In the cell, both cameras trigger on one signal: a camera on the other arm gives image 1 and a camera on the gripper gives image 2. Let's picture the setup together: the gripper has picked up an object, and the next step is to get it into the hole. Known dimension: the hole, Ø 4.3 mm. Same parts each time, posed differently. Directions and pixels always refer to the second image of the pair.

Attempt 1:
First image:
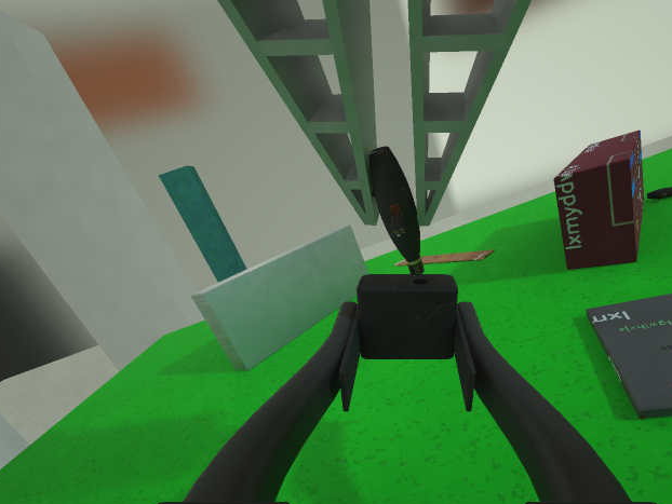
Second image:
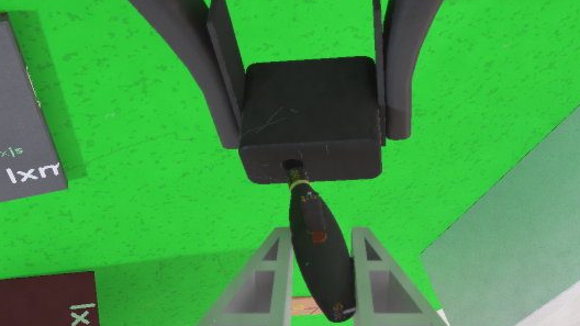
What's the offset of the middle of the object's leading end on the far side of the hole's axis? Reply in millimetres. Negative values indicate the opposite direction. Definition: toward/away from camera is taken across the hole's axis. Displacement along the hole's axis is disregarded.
-2.3

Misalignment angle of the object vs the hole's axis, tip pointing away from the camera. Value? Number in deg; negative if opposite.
20
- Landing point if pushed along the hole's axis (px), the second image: (296, 159)
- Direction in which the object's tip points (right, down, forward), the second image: [-0.24, -0.52, 0.82]

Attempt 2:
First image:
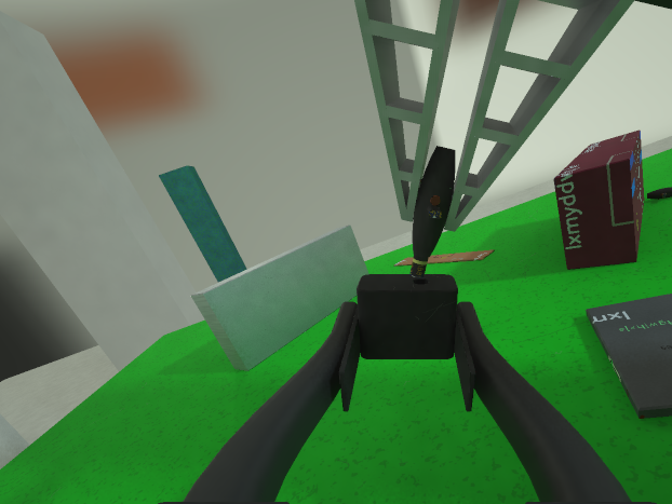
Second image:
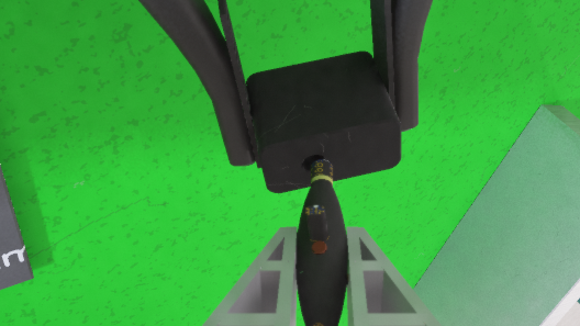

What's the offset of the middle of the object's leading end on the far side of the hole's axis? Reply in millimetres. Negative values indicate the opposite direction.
-1.3

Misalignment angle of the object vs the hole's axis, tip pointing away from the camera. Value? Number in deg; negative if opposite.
2
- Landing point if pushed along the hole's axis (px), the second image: (319, 157)
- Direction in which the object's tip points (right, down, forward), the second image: [0.00, -0.67, 0.74]

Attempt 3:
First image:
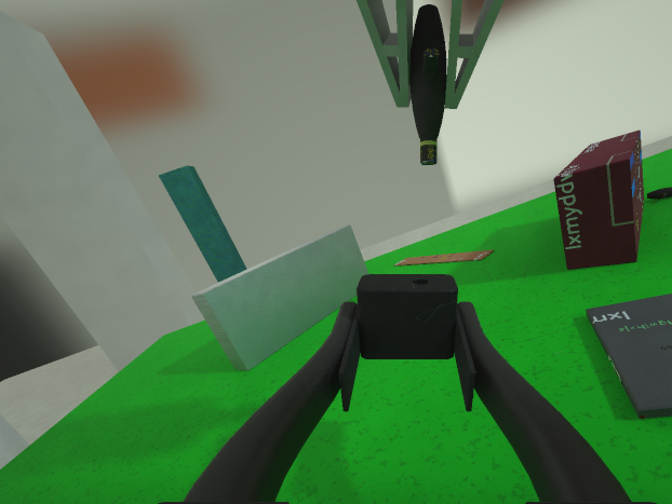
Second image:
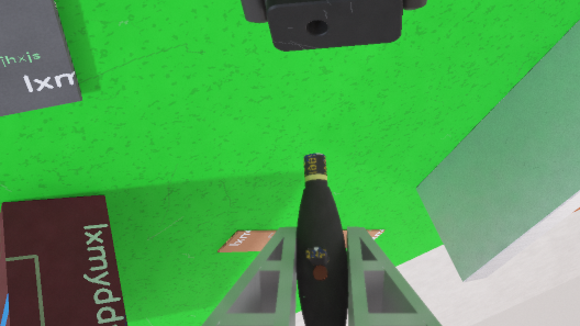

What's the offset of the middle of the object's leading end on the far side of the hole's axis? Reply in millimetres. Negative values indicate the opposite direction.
0.2

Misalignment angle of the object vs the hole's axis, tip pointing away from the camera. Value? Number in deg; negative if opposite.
-13
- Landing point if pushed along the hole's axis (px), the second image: (310, 29)
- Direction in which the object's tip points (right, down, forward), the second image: [-0.07, -0.92, 0.40]

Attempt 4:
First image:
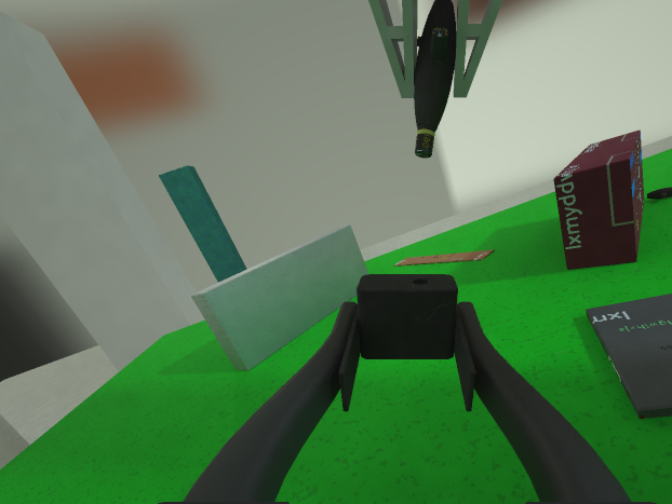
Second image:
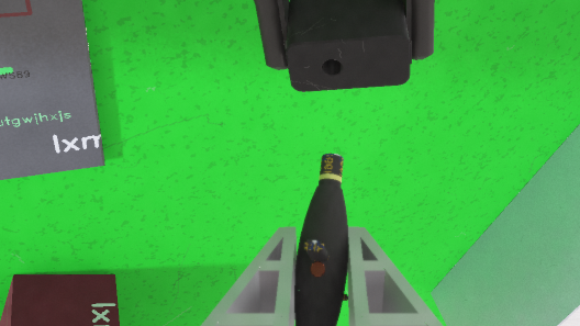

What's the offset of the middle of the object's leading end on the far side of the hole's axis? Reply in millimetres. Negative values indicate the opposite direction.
-5.6

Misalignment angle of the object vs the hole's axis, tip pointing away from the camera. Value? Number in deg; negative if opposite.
-21
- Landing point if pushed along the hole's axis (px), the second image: (330, 46)
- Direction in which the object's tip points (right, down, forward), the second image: [0.10, -0.89, 0.45]
